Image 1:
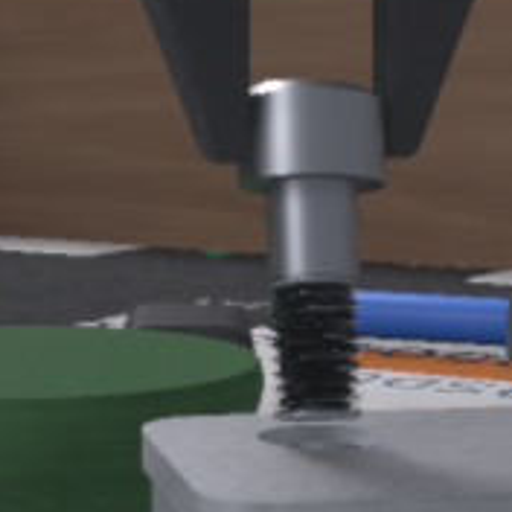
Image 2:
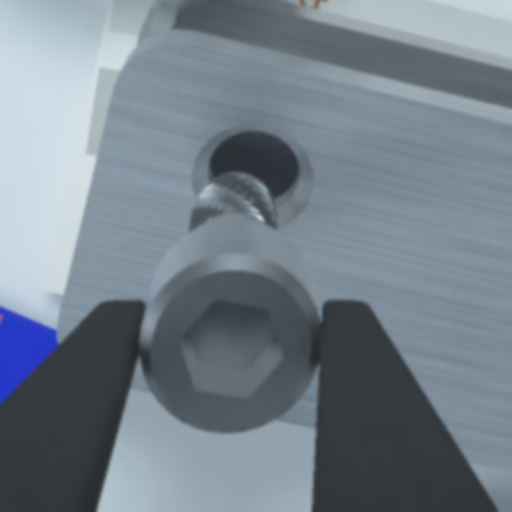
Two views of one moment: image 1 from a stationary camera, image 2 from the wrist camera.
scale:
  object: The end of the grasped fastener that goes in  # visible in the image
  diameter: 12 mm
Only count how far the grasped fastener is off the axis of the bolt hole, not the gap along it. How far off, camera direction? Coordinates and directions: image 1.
4.1 mm too close to the camera.
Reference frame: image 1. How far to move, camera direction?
4.1 mm away from the camera.
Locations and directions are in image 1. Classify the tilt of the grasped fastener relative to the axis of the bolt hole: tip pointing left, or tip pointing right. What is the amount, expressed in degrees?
1° right
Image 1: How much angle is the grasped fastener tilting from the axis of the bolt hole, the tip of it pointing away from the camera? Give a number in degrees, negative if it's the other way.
-13
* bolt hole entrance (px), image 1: [322, 436]
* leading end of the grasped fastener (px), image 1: [318, 419]
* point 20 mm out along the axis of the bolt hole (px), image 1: [322, 280]
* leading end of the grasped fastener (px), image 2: [234, 213]
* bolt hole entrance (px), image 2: [252, 180]
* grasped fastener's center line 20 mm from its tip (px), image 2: [233, 269]
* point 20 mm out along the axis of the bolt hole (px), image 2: [240, 263]
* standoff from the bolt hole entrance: 3.0 mm
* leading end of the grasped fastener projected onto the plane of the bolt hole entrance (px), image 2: [236, 201]
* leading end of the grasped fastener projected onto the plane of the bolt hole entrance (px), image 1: [318, 442]
